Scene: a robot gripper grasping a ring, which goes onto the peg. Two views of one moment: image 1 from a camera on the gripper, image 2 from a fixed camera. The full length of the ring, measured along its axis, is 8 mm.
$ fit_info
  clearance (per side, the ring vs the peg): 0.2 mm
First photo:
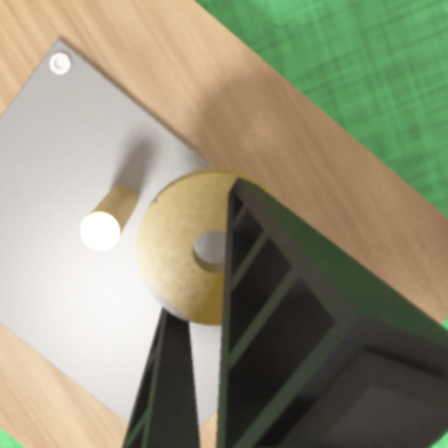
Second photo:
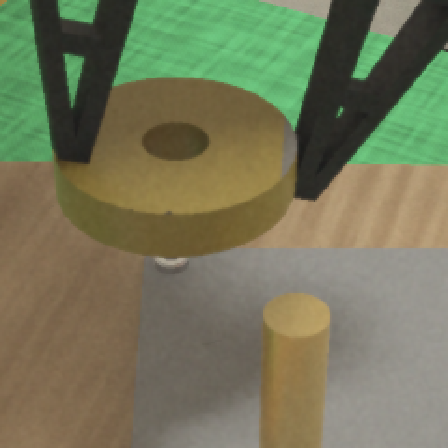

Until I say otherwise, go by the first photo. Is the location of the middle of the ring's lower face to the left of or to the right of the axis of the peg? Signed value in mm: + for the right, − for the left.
+29.6

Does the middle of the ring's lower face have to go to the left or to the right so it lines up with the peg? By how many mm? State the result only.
29.6 mm left

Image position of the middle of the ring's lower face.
[214, 242]

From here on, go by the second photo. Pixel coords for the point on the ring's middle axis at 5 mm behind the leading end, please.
[175, 158]

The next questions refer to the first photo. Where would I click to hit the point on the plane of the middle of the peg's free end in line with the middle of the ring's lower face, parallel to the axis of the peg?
[214, 236]

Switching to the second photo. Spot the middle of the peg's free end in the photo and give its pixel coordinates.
[296, 314]

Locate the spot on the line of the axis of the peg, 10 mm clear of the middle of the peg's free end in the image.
[299, 262]

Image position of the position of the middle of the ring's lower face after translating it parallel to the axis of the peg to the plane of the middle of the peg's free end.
[176, 217]

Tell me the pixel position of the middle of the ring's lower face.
[176, 184]

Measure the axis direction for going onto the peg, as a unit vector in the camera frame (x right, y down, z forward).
[-0.05, 0.80, 0.60]

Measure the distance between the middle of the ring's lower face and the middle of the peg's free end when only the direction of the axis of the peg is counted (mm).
6.5

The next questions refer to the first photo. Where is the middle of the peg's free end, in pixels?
[100, 231]

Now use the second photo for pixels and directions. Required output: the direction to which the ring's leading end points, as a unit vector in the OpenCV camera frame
[-0.06, 0.80, 0.60]

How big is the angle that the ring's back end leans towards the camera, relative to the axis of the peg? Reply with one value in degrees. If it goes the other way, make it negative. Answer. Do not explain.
0

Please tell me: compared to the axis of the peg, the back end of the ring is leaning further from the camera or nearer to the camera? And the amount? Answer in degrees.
0 deg
